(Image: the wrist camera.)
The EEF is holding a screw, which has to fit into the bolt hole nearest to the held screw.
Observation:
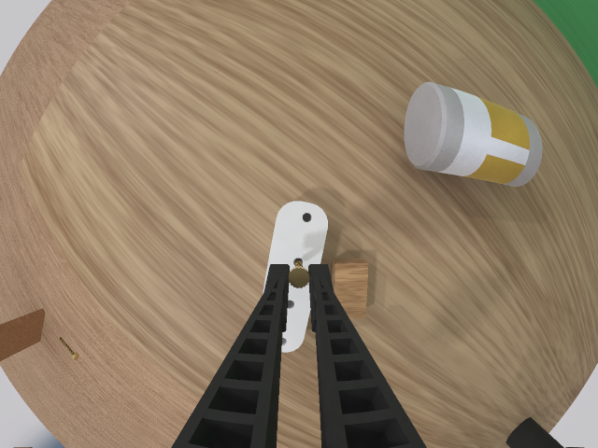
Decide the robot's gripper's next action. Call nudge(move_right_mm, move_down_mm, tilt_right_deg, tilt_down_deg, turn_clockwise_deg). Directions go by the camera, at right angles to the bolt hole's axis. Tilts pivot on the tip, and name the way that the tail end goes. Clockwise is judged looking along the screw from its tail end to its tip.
nudge(-0.2, 0.2, 0, 0, 0)
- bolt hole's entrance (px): (298, 262)
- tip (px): (298, 263)
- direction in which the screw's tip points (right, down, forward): [0.00, -0.04, 1.00]

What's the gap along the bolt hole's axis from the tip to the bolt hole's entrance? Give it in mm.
Can't tell exactly when looking along the axis: about 0 to 12 mm. A look from the side would settle it.
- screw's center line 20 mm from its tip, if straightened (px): (298, 271)
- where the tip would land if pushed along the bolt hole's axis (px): (298, 262)
